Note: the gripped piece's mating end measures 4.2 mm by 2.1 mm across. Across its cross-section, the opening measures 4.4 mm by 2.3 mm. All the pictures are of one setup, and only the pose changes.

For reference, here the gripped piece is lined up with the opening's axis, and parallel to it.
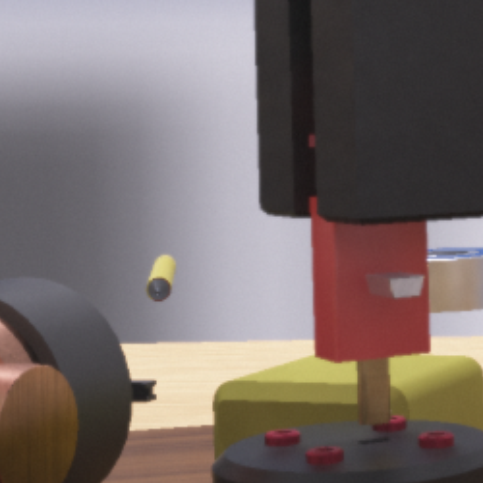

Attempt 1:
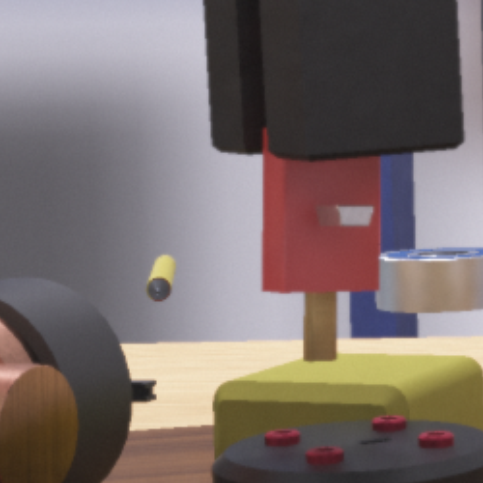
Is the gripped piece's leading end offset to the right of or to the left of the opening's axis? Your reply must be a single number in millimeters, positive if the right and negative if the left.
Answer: -6

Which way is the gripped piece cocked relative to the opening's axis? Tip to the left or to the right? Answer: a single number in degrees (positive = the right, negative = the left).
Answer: -2.1

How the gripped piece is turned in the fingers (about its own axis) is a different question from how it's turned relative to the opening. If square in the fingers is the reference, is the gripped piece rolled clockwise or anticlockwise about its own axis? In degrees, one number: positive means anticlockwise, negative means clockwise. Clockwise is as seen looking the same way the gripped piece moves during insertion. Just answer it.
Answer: -0.2

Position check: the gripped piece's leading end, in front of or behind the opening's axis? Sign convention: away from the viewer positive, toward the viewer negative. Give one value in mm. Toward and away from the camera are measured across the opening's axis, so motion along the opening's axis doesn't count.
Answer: -3

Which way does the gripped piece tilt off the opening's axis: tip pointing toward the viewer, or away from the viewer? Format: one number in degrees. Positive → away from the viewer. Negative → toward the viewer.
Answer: -3.2

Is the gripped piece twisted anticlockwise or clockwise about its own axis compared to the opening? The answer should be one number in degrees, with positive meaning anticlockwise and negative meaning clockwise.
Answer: 0.0
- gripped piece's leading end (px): (320, 360)
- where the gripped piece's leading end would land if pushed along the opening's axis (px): (322, 448)
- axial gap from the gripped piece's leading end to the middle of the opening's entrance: 11 mm

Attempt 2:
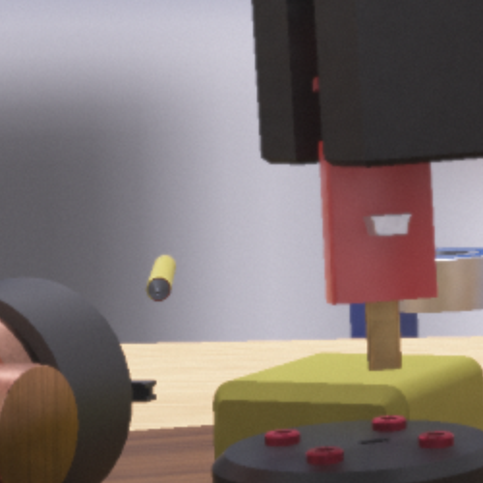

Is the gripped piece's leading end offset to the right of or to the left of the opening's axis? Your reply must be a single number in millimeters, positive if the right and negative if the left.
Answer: 1

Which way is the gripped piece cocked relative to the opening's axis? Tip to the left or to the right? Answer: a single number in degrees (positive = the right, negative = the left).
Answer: 1.2

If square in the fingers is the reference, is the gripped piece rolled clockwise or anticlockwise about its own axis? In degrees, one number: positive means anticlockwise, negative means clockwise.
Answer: -15.4

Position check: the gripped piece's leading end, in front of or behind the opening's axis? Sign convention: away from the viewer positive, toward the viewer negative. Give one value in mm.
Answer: -3

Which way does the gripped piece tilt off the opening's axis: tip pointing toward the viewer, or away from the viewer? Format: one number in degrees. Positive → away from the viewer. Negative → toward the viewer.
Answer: -3.5

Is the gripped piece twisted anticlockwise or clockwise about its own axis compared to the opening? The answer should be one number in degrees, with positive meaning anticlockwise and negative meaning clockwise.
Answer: -15.4
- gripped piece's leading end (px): (385, 369)
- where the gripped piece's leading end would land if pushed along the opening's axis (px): (387, 444)
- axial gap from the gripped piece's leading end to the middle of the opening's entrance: 9 mm

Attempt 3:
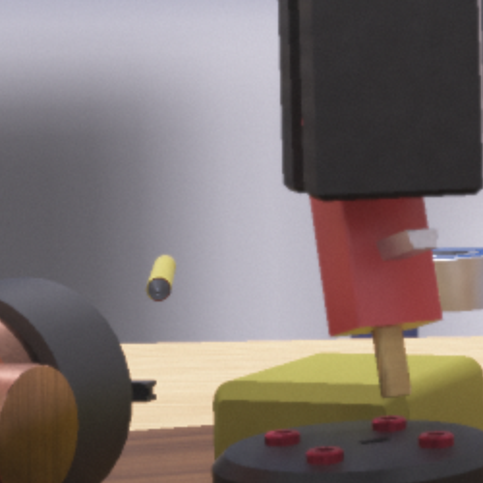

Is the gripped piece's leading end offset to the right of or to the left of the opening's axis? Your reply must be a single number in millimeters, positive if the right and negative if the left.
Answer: 3

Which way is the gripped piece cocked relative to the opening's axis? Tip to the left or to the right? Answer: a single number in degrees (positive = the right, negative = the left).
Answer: 6.9

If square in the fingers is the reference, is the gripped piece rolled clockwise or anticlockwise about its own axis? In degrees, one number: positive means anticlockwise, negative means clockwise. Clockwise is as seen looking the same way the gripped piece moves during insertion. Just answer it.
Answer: 26.4

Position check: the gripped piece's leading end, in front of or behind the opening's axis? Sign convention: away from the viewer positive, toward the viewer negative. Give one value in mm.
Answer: -1

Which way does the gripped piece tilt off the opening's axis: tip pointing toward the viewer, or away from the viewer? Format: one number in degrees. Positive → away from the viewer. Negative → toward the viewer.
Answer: -12.7

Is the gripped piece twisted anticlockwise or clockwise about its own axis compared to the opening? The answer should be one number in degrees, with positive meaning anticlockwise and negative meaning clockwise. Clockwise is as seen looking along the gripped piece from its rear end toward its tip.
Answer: 11.2
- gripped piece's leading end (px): (396, 396)
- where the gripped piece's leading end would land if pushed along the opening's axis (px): (398, 440)
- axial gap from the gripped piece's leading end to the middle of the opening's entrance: 6 mm

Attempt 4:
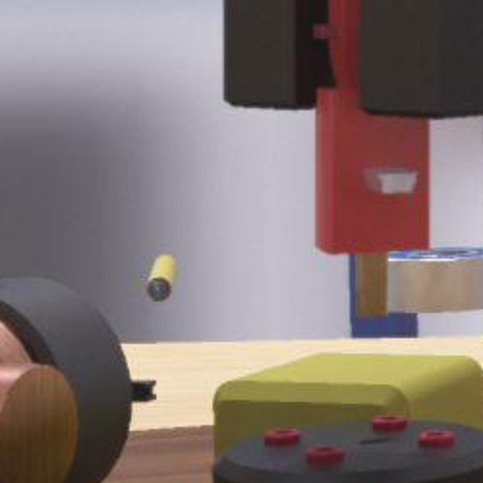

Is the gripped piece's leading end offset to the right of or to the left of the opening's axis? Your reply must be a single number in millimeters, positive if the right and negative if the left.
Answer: 0

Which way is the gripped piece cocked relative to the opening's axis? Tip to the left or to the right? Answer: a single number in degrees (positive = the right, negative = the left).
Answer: -1.7

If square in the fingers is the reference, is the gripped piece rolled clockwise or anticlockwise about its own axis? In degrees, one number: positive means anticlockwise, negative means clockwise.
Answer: -31.8

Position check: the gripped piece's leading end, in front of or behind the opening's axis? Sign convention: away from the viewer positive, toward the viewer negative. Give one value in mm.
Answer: 0

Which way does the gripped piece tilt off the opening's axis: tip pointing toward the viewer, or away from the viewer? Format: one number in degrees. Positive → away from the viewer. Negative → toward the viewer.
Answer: 3.9

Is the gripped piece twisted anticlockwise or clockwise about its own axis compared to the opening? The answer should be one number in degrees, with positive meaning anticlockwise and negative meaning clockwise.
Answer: -7.1
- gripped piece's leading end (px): (371, 315)
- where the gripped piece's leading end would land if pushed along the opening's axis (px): (375, 440)
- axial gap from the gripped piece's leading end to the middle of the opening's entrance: 16 mm

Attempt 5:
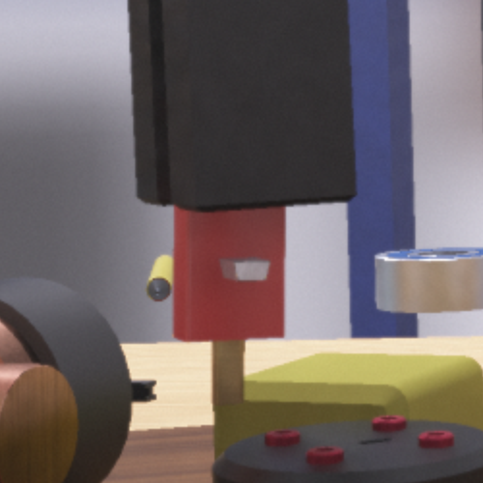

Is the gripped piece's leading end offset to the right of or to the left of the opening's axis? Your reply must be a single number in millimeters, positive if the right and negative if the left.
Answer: -18

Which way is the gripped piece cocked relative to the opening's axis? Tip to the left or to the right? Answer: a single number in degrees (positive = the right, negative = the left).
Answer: -2.1

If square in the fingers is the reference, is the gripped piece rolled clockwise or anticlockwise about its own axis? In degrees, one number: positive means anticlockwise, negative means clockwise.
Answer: 0.0

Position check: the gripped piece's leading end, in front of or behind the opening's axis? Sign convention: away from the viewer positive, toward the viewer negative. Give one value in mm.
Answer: 10

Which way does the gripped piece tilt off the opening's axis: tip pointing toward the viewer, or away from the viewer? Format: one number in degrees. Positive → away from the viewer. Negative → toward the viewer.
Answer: -0.8

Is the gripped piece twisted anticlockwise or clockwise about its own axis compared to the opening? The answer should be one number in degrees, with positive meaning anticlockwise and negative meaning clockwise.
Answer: -4.1
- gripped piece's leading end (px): (227, 403)
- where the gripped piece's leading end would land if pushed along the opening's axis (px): (228, 435)
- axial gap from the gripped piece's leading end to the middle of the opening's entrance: 4 mm

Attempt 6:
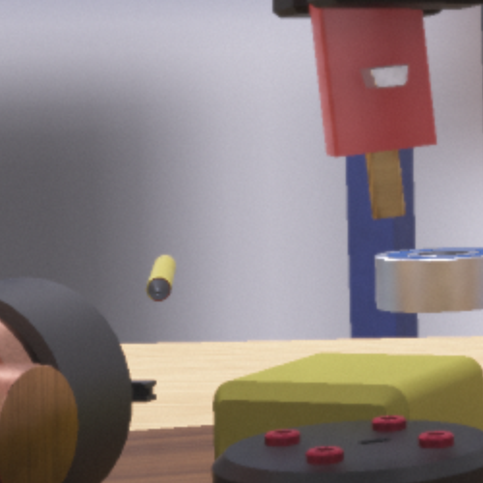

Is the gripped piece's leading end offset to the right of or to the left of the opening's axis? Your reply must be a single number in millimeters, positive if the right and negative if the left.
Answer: 2

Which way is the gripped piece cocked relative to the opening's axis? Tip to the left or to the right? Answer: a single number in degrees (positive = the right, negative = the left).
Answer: 4.7

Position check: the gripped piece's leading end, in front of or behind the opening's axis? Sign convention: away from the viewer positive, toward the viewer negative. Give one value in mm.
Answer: 1

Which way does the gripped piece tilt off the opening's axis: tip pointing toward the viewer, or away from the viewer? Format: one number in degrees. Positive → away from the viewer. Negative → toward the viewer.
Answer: 2.5

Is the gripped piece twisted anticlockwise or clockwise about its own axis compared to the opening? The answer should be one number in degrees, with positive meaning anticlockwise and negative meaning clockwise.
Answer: -12.9
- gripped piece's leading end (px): (389, 216)
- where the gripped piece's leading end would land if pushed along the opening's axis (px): (395, 437)
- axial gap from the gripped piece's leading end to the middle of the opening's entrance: 28 mm

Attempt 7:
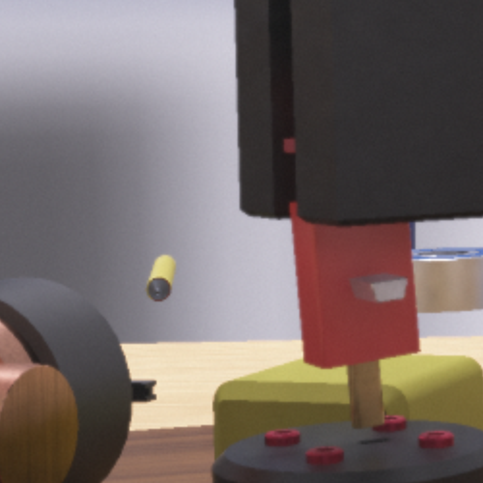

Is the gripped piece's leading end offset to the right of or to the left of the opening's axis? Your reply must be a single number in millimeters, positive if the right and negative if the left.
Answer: -1

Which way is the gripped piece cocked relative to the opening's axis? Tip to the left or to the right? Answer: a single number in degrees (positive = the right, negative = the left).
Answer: 3.4

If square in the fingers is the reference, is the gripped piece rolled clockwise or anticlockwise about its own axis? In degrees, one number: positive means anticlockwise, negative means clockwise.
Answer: -1.0

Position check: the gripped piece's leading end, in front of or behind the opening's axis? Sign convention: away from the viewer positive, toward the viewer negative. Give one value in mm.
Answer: -2

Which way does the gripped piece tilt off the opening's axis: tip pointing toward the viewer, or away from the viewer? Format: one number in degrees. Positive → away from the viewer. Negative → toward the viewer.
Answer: 1.8

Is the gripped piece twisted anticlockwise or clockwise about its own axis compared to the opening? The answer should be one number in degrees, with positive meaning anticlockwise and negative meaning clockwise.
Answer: -1.0
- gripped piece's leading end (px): (368, 425)
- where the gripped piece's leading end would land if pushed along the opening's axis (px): (369, 443)
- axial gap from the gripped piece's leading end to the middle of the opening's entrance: 2 mm
